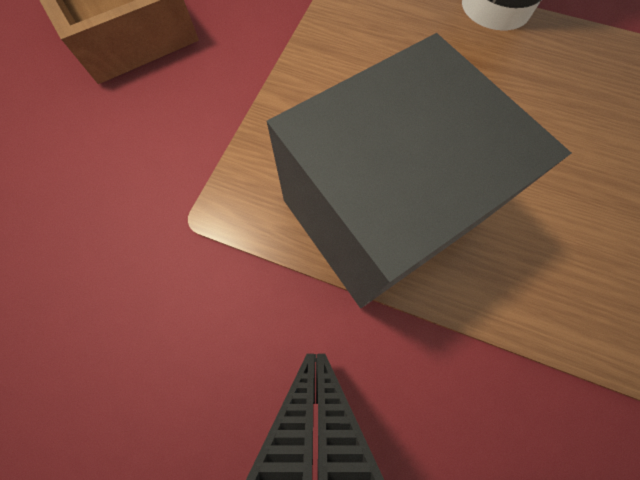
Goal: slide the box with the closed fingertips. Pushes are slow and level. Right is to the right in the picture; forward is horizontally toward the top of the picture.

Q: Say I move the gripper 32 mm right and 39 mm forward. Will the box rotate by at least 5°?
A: Yes

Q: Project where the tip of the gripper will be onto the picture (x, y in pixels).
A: (385, 269)

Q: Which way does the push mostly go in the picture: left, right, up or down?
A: up

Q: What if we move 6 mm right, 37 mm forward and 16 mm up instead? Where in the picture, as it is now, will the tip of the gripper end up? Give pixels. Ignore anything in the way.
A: (330, 264)
